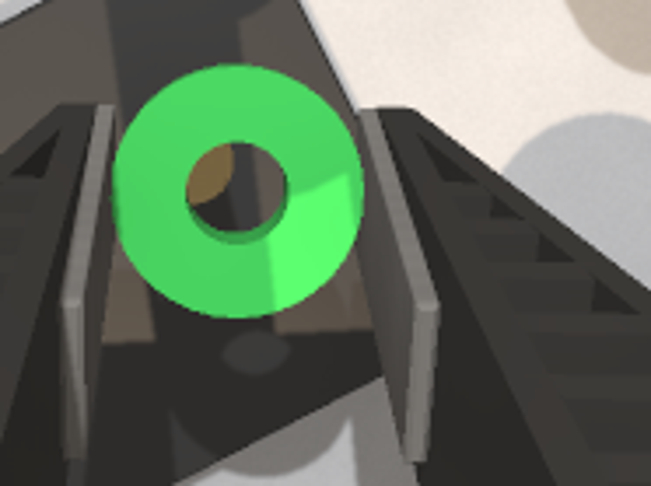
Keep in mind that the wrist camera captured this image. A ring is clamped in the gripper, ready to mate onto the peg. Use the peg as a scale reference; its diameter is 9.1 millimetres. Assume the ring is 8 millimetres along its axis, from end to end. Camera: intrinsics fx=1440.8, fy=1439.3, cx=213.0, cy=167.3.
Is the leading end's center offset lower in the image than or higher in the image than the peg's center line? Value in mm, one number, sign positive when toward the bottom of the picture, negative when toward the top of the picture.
0.2

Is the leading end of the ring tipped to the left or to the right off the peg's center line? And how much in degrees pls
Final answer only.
4.3° right

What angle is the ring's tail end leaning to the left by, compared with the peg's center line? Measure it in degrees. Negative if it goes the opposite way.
4.3

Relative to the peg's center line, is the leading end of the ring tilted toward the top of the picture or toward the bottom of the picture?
Down

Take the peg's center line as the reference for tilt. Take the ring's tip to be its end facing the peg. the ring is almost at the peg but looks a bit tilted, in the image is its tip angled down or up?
its tip is angled down.

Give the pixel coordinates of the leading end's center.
(235, 184)

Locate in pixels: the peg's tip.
(192, 163)

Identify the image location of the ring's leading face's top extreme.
(235, 64)

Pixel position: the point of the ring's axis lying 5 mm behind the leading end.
(236, 190)

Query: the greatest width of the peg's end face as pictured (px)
74

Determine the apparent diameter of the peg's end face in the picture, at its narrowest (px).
72

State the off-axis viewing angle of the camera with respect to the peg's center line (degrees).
11.0

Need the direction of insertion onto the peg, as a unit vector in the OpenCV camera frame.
[-0.09, -0.18, 0.98]

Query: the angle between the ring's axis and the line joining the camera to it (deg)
6.7

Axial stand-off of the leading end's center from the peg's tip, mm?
Can't tell exactly when looking along the axis: about 5 to 21 mm. A side view would help.

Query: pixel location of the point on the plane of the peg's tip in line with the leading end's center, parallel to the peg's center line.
(225, 165)

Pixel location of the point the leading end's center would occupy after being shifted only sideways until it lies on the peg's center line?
(199, 182)
